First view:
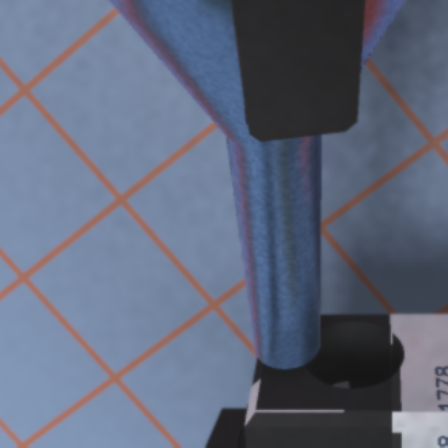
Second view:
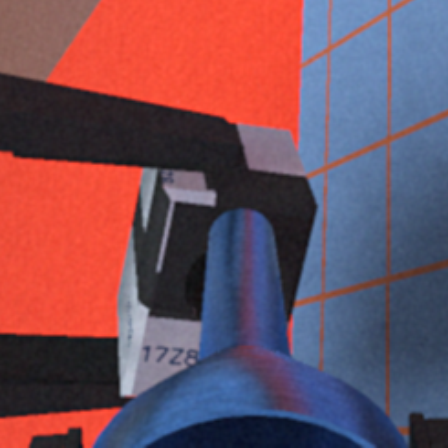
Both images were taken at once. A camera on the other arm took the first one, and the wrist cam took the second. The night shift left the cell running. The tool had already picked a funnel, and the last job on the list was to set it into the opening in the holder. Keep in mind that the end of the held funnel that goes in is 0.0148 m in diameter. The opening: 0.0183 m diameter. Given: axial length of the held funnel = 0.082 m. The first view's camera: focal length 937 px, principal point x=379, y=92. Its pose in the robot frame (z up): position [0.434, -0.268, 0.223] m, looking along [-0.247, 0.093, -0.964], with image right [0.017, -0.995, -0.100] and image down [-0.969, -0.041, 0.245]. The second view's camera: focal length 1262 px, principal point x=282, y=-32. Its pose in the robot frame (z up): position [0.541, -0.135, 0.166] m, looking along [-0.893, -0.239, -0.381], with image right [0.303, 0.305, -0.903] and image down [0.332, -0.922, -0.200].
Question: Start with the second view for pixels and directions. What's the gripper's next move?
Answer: Tilt the funnel's back end 6° right and 2° to the far side, pivoting on its tip. Shift the funnel 3.5 mm left and 11.3 mm to the far side. Then slide it straight in.

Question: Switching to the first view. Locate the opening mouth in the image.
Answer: x=353, y=353

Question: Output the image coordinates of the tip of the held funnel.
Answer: x=287, y=344

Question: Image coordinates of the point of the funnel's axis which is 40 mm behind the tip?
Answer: x=275, y=157

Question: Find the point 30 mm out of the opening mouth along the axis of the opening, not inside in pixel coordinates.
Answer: x=351, y=209

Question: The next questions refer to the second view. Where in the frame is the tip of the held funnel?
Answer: x=241, y=238

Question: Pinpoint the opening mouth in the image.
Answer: x=233, y=286

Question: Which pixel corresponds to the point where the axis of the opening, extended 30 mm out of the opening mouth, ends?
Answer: x=253, y=382

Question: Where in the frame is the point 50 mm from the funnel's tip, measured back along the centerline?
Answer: x=246, y=404

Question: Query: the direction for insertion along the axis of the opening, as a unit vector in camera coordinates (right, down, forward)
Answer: [-0.15, -0.29, 0.94]

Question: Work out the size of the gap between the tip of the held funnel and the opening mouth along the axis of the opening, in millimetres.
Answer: 3.0 mm

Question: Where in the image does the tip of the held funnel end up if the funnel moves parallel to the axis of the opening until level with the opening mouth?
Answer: x=239, y=229

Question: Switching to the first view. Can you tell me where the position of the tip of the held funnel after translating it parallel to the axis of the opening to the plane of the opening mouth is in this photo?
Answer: x=288, y=357

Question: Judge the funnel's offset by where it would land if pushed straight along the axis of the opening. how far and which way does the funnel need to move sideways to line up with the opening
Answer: 11.8 mm right

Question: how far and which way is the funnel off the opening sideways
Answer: 11.8 mm left

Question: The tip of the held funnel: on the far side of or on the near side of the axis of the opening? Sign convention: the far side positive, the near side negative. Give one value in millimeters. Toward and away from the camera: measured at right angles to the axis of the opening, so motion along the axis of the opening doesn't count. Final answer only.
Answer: -0.2
